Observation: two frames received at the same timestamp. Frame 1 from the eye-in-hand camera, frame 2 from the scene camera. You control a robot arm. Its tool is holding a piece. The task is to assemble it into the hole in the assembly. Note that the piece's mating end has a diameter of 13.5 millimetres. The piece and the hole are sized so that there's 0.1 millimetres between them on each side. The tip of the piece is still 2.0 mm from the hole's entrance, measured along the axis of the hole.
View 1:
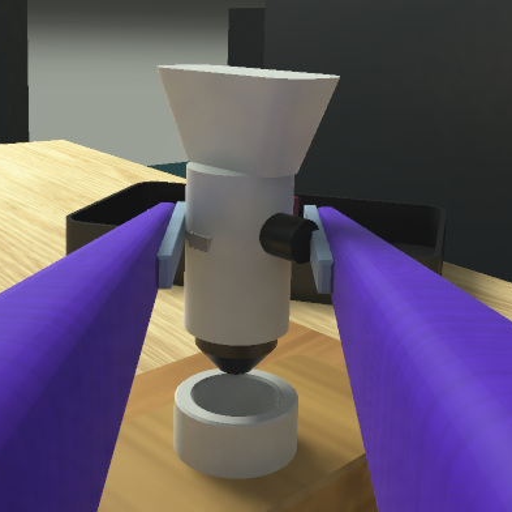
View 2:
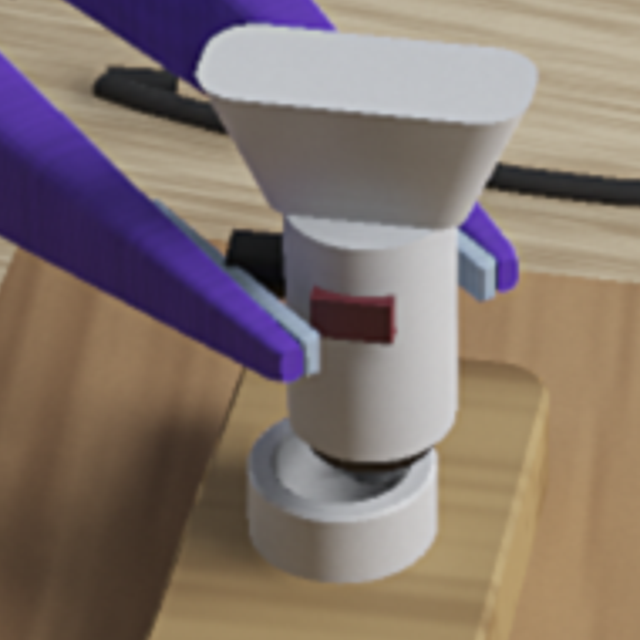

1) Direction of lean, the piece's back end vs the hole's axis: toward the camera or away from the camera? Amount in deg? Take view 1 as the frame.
0 deg
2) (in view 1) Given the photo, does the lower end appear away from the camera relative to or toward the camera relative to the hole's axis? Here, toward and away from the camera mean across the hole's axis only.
Away
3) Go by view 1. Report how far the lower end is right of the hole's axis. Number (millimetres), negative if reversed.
-0.3
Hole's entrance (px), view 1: [236, 393]
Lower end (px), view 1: [235, 367]
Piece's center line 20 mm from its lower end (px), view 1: [238, 249]
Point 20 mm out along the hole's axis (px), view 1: [239, 272]
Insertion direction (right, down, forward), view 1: [-0.02, 0.99, 0.14]
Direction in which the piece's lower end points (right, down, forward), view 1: [-0.02, 0.99, 0.14]
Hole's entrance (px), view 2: [341, 459]
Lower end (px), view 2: [372, 467]
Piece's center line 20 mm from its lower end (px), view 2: [370, 311]
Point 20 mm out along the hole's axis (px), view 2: [339, 304]
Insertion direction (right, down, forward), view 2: [-0.02, 0.84, 0.54]
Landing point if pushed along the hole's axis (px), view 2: [372, 483]
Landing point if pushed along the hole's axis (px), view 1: [235, 378]
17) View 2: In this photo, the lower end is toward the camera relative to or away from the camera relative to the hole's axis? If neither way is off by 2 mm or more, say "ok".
Toward
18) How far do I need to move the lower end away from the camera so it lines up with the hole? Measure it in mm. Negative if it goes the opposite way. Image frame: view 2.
4.1
